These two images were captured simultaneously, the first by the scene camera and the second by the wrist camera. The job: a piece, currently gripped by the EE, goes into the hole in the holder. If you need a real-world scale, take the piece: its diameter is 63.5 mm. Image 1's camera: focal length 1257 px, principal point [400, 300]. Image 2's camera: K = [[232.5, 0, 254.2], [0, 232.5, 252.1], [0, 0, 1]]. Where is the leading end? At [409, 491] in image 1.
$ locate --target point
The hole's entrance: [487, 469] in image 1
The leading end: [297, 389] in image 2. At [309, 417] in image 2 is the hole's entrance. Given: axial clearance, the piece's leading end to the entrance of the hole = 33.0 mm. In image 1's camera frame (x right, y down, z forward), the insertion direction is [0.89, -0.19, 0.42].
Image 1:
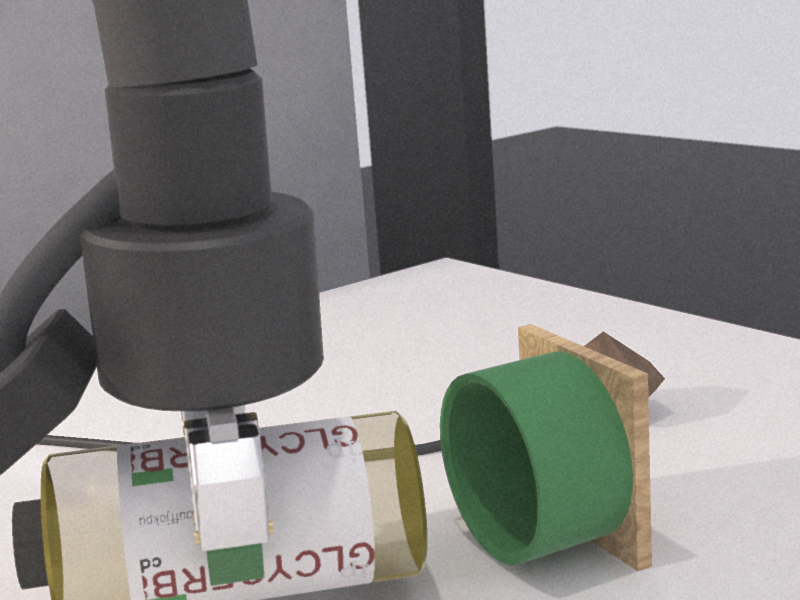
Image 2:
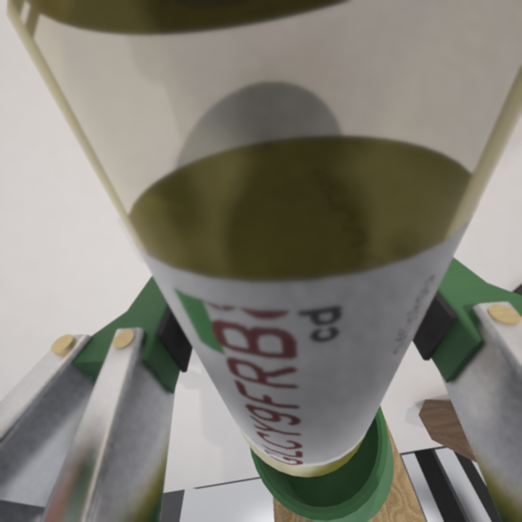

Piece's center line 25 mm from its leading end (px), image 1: [346, 500]
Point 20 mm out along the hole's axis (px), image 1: [442, 481]
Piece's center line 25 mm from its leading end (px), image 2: [295, 364]
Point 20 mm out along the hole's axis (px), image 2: [299, 404]
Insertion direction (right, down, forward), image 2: [0.40, 0.74, 0.55]
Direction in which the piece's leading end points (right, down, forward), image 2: [0.14, 0.78, 0.61]
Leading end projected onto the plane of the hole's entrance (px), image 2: [314, 413]
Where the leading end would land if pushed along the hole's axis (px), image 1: [483, 470]
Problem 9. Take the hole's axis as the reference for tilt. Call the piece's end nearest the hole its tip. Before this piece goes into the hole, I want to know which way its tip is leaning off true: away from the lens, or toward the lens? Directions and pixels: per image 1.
Toward the lens
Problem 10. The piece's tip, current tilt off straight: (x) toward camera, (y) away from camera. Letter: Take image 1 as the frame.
x
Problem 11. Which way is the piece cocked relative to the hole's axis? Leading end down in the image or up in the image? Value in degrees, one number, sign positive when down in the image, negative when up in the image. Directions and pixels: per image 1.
8
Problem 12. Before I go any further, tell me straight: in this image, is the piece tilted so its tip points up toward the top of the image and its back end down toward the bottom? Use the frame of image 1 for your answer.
No
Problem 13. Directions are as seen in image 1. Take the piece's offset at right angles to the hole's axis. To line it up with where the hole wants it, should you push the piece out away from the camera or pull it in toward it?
Pull in
